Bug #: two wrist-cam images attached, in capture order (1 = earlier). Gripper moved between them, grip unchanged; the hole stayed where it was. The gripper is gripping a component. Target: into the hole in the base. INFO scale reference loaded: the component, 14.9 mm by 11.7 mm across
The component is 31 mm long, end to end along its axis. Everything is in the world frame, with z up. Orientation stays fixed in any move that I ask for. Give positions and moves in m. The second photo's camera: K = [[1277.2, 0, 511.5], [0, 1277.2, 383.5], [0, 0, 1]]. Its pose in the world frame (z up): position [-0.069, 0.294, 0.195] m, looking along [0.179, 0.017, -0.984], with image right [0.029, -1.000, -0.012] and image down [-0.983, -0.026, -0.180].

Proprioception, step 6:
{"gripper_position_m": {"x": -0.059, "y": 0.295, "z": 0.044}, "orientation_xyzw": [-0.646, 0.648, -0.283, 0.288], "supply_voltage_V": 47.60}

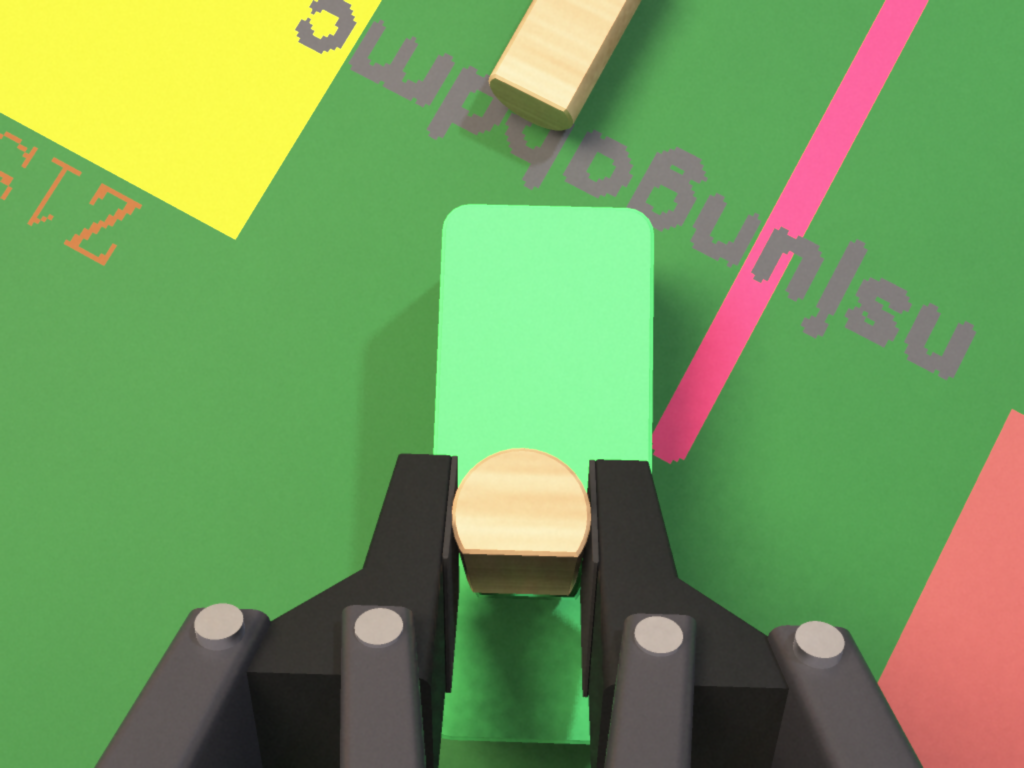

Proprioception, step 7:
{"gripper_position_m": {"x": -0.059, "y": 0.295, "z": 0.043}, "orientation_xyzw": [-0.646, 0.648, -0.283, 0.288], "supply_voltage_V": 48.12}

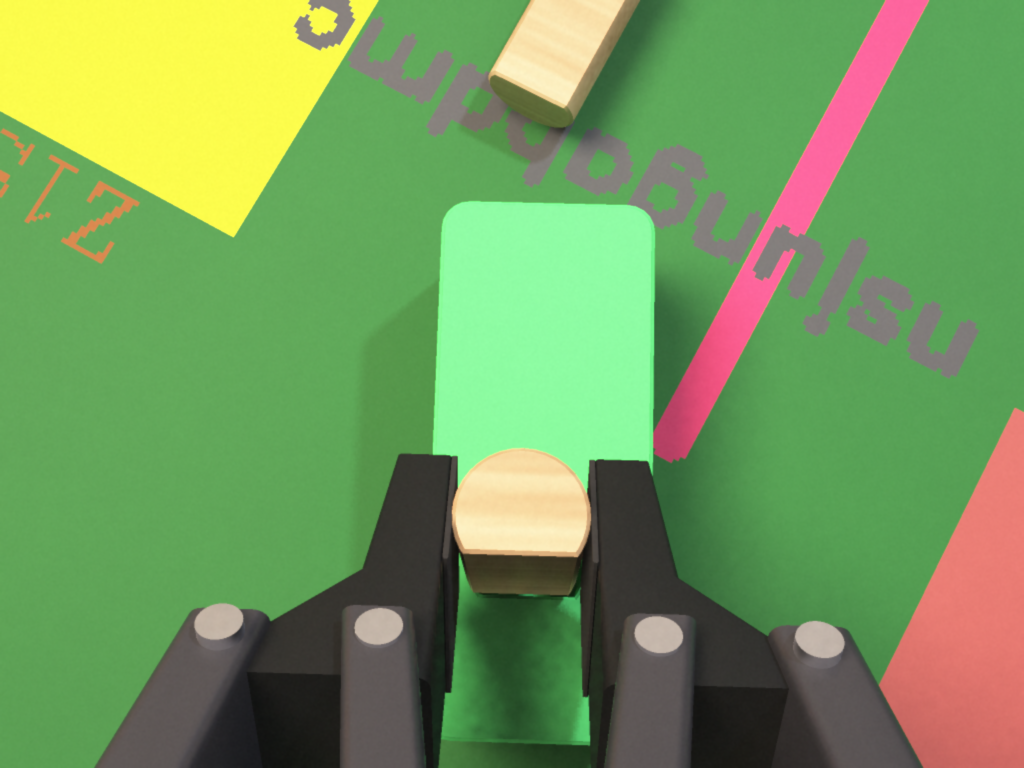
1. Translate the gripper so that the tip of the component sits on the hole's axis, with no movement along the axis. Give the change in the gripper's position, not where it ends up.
{"x": 0.000, "y": -0.001, "z": 0.000}

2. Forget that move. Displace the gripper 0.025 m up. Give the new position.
{"x": -0.059, "y": 0.295, "z": 0.068}
